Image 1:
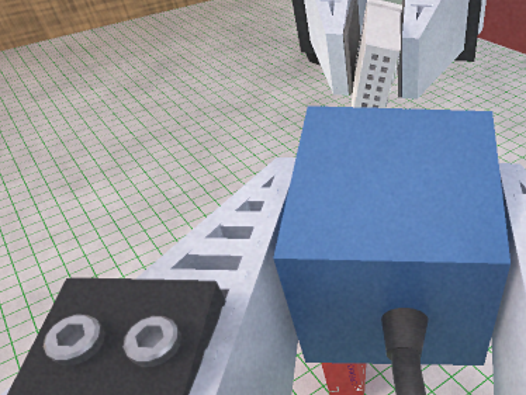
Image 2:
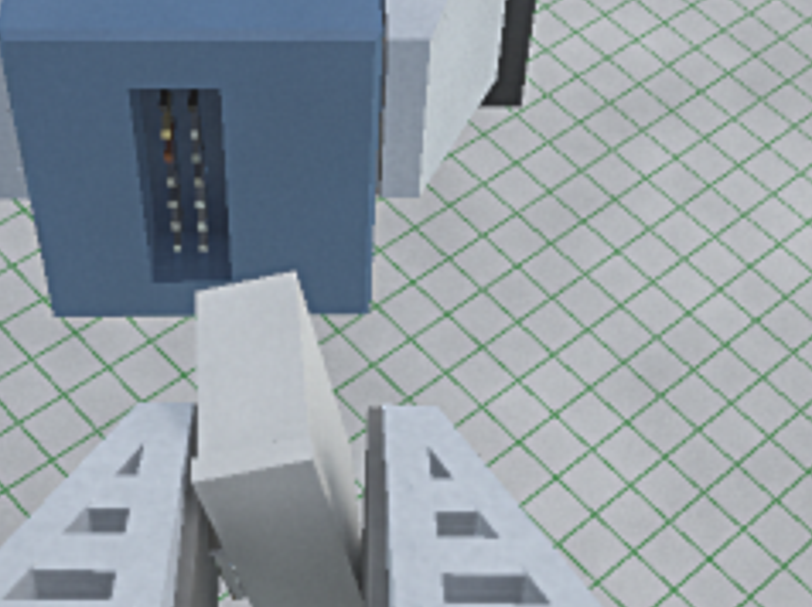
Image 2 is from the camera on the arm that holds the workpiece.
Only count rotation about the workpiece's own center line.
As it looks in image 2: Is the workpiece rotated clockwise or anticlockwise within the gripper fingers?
Anticlockwise
